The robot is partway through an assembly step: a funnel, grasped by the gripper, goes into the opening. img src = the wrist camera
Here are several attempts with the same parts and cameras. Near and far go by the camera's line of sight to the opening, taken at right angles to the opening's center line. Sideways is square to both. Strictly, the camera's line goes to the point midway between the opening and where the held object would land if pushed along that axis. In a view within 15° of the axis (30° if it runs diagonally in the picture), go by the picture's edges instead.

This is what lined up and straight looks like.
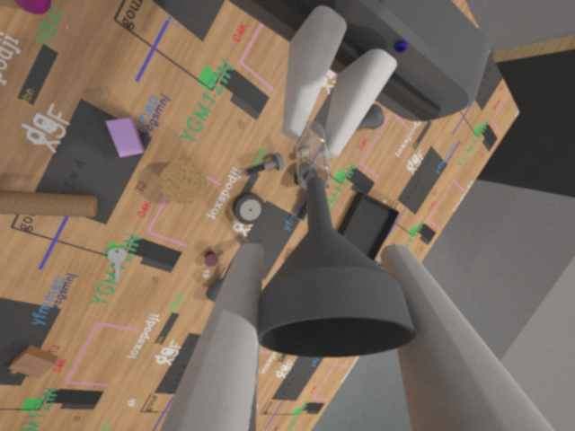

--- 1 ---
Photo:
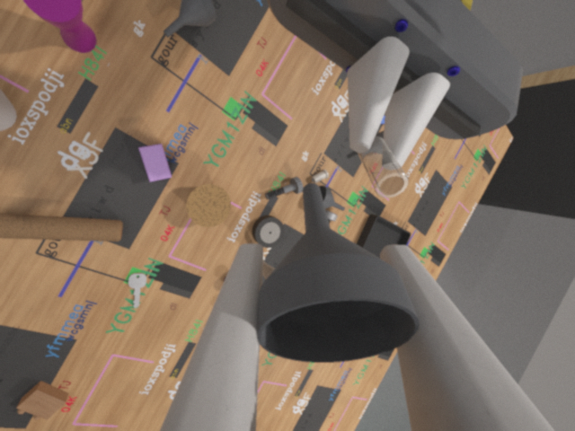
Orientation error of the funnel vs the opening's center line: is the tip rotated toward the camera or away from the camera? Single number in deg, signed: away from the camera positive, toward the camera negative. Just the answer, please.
0
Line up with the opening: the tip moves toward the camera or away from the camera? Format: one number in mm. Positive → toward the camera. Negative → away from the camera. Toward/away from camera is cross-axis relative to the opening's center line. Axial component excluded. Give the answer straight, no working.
-16

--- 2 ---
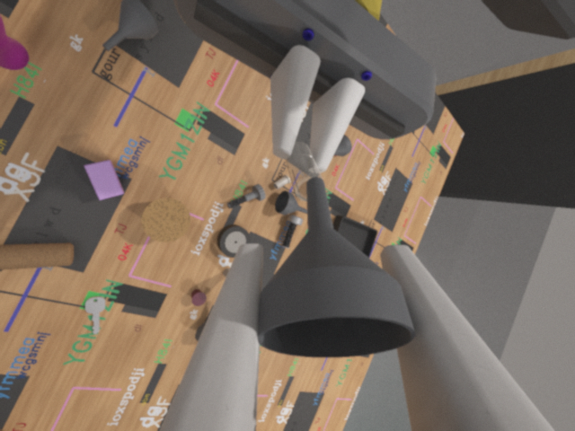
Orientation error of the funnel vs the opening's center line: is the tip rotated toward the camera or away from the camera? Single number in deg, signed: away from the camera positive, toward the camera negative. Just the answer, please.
-5
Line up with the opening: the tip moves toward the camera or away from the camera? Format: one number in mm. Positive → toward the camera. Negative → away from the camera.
-7

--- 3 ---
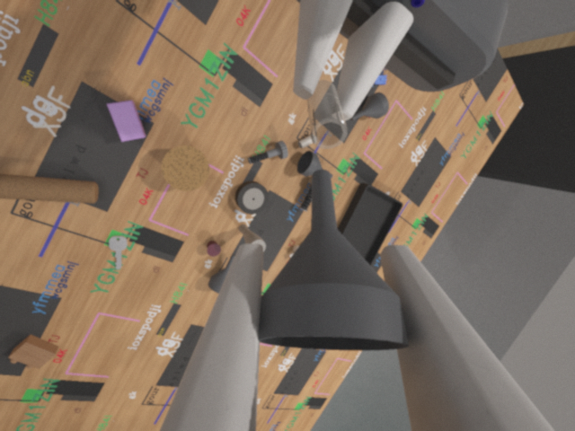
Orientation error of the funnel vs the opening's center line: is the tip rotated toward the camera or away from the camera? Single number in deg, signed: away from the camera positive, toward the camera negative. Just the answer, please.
-8
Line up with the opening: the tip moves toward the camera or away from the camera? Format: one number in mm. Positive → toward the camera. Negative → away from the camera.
8
